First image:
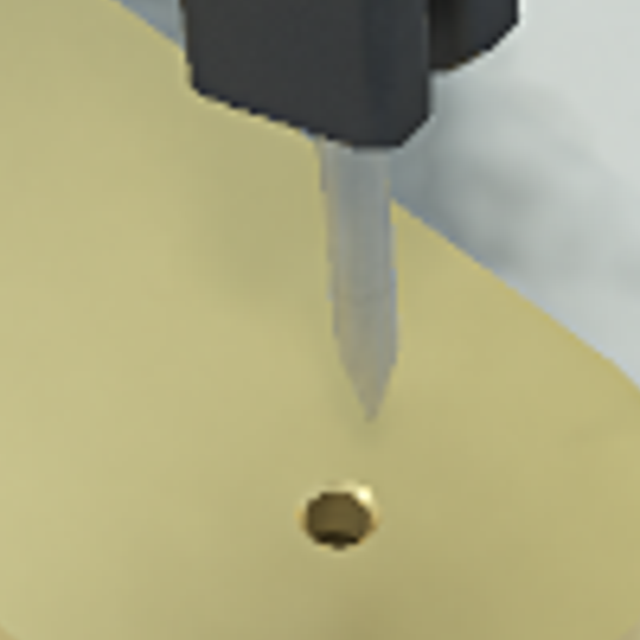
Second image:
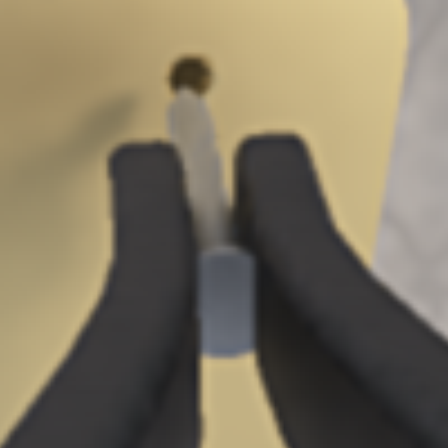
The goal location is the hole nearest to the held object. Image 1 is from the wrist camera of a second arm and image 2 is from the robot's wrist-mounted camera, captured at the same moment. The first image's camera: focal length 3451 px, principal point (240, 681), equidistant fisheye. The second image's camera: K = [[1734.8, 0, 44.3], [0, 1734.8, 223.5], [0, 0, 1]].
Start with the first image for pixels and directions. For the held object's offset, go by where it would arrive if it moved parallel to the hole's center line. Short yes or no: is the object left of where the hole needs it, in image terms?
No
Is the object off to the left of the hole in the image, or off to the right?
It's off to the right.
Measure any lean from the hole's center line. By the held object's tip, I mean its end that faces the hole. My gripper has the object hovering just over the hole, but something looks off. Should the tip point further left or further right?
Further left.
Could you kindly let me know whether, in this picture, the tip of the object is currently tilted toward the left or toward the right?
The tip is tilted toward the right.
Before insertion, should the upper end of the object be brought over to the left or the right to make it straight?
right
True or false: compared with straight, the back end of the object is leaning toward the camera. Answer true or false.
false
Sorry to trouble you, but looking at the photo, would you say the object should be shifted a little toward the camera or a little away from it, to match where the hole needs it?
toward
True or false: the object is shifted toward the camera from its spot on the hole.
False
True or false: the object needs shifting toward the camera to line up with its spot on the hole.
True
